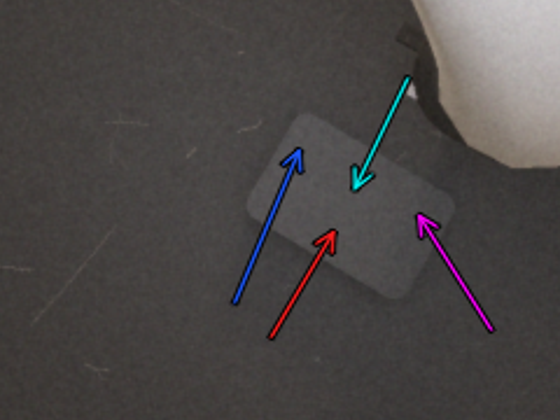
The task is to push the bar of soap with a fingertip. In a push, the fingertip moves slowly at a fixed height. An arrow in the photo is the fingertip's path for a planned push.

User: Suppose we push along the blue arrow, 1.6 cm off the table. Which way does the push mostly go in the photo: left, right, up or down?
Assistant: up

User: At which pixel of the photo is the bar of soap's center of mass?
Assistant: (349, 205)

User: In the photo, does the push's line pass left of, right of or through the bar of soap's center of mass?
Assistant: Left of it

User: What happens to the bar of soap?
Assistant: It slides, and turns clockwise by about 40° (seen from above).
